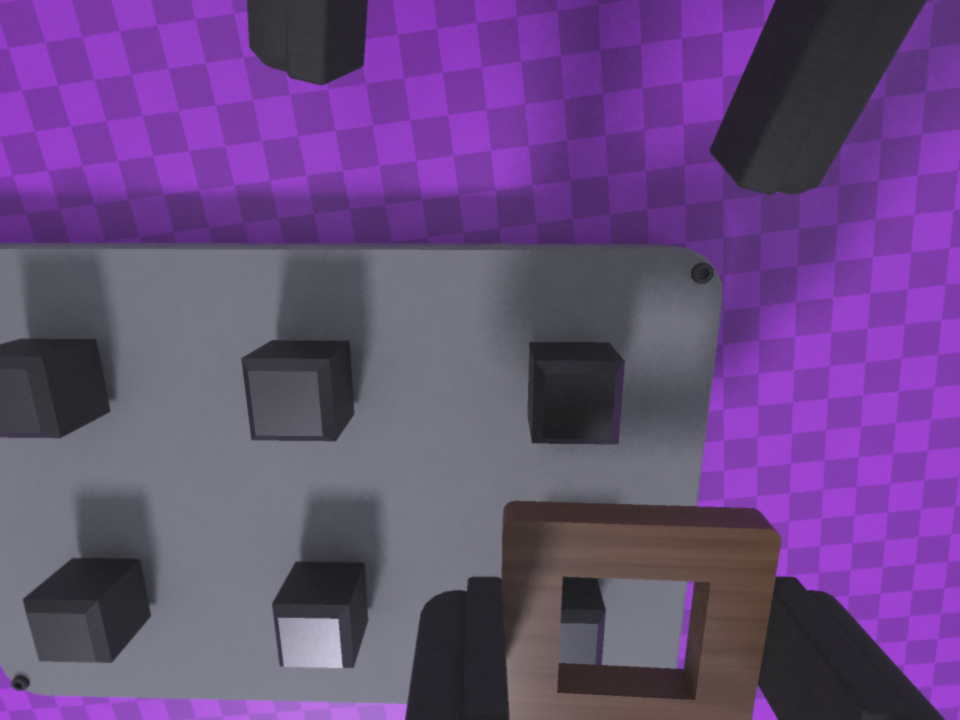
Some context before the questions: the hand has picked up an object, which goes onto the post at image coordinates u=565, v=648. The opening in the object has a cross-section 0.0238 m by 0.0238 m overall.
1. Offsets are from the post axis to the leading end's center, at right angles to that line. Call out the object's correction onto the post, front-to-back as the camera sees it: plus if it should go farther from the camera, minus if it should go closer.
+22 mm

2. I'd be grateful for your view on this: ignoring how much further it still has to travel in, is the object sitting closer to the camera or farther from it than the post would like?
closer

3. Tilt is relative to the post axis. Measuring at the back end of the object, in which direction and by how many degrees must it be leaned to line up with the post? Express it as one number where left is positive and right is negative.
-2°

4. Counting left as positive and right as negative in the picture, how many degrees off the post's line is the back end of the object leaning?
2°

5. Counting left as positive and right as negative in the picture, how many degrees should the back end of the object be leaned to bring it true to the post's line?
-2°

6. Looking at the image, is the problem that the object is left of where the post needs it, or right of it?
It's right of it.

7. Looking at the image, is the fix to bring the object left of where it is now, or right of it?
The fix is to bring it left.

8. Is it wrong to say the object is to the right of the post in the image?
No
